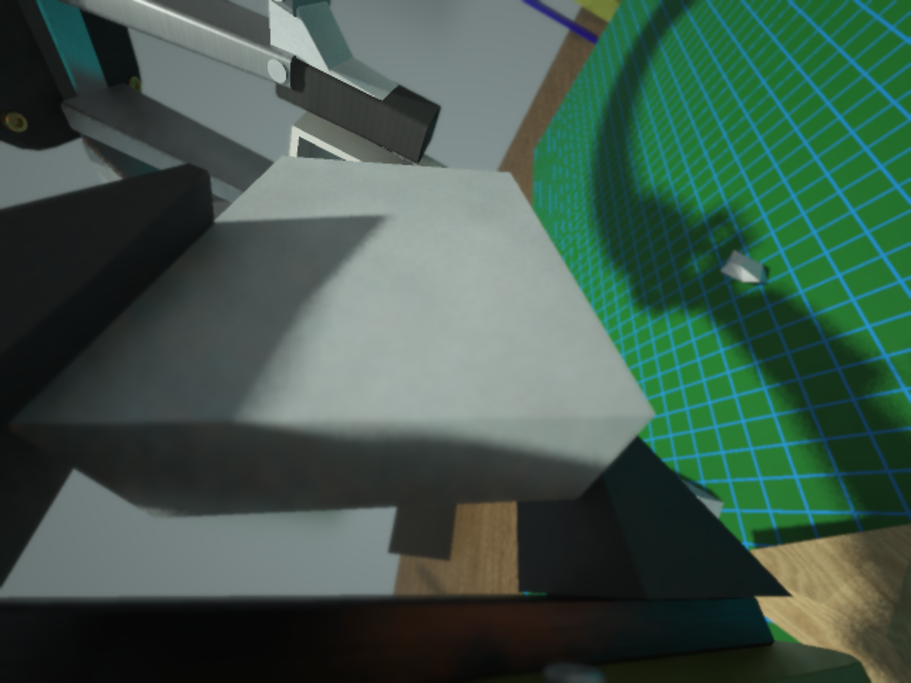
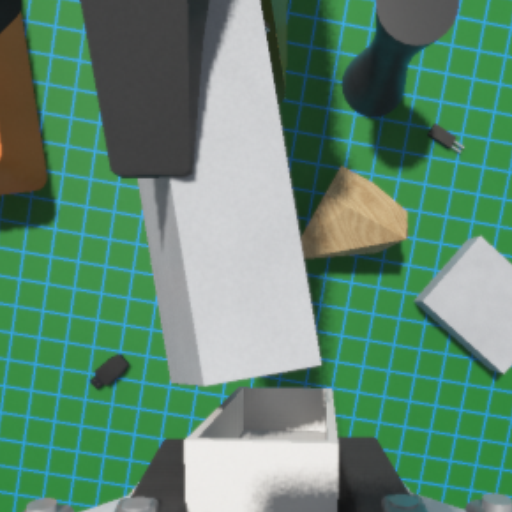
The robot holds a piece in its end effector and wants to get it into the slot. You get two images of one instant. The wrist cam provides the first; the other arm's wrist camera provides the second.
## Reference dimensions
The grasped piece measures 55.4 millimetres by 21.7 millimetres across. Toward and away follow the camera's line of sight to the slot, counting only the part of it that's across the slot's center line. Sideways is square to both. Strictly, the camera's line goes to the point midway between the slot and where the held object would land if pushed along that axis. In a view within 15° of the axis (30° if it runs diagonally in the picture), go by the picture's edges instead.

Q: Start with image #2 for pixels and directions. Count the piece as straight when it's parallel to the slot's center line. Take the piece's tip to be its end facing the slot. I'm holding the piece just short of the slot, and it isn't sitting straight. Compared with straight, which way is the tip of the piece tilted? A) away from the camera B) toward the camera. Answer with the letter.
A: B
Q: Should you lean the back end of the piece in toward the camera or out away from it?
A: toward
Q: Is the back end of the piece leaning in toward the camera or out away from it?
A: away
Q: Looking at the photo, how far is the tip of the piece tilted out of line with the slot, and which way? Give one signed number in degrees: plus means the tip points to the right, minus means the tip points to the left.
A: 9°
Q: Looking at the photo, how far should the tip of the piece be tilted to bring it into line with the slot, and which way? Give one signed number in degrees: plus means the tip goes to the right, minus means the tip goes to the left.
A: -9°
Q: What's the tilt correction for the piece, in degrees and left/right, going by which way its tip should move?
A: 9° left
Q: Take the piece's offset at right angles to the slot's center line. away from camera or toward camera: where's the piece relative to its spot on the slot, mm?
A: away from camera, 2.3 mm
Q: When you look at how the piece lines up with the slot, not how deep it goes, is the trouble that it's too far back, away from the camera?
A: Yes
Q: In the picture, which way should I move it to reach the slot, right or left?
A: right
